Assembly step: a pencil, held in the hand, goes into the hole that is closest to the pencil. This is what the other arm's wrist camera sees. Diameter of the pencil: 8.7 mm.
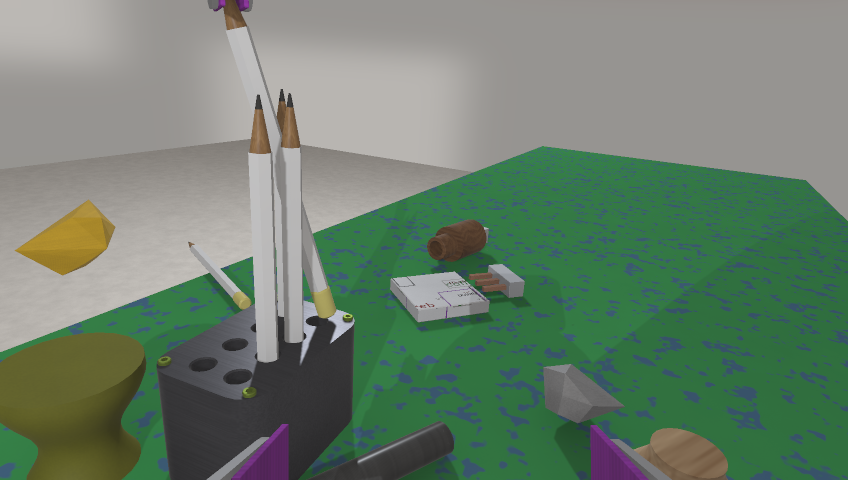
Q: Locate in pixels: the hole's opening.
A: (317, 320)

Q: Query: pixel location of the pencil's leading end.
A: (327, 314)

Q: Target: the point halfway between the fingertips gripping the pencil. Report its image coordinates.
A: (230, 9)

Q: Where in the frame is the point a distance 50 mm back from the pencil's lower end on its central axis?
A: (296, 216)

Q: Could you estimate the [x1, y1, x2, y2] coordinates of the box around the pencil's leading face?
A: [320, 310, 334, 318]

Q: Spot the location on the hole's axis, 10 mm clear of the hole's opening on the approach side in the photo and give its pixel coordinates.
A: (317, 301)

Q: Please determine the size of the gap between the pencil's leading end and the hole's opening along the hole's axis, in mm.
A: 2.6 mm

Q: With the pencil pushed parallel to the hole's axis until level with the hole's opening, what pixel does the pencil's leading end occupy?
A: (327, 319)

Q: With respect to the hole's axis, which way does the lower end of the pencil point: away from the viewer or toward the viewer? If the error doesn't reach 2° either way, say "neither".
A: Away

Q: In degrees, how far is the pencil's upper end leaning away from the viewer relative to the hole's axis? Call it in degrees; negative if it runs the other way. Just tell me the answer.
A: -3.1

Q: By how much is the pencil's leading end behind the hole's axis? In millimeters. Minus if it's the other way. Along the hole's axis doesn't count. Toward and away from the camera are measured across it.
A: 1.3

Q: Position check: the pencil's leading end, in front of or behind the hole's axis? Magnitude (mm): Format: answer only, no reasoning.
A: Behind, 1.3 mm
